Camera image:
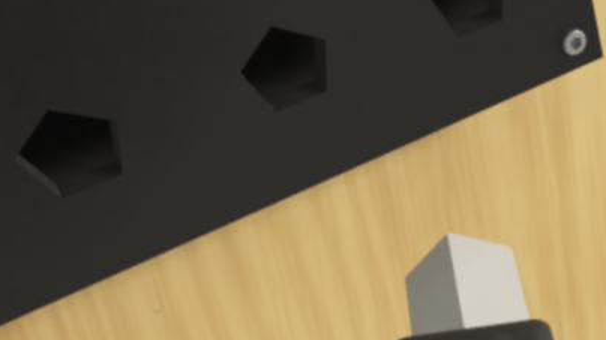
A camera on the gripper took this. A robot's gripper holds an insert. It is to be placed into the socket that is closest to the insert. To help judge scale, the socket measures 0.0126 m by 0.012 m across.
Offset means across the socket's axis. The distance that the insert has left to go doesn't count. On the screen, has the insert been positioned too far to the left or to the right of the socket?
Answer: It has been positioned too far to the right.
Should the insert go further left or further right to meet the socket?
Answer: left
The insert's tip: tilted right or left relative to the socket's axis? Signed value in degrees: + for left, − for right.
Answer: -20
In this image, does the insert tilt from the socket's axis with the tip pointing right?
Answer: Yes
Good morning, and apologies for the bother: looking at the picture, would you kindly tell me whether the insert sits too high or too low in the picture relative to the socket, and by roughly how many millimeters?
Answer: Too low, by 7 mm
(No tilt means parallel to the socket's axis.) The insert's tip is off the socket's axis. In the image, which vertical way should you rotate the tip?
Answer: Down
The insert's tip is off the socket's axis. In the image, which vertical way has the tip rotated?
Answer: Up
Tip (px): [462, 273]
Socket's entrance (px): [288, 68]
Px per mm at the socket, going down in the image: 6.8
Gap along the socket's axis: 51 mm
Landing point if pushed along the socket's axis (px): [307, 111]
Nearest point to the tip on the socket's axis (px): [444, 224]
